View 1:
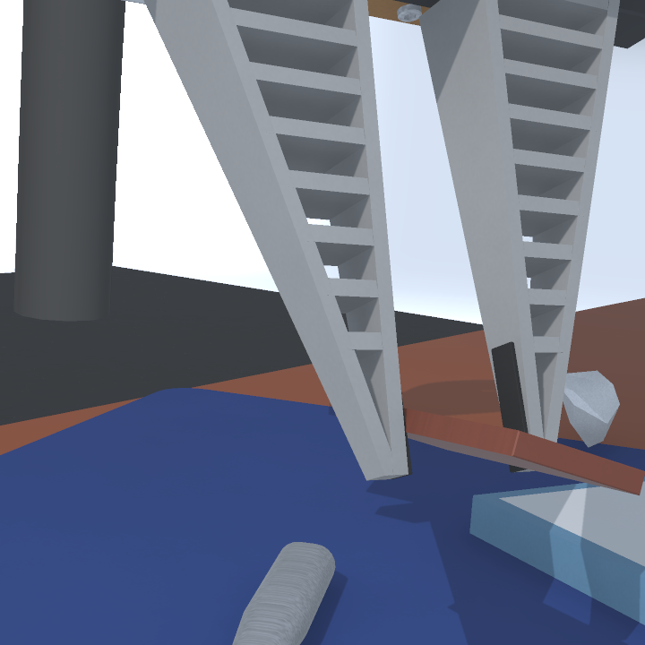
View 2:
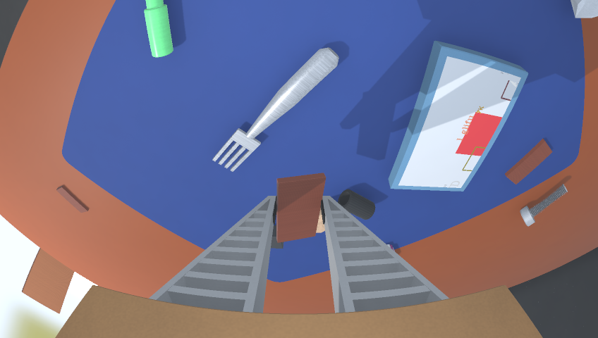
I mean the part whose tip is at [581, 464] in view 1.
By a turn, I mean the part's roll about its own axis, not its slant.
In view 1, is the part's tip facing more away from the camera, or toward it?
Toward
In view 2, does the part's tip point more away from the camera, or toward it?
Away
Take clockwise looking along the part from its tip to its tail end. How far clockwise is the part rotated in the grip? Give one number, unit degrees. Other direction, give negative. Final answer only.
15
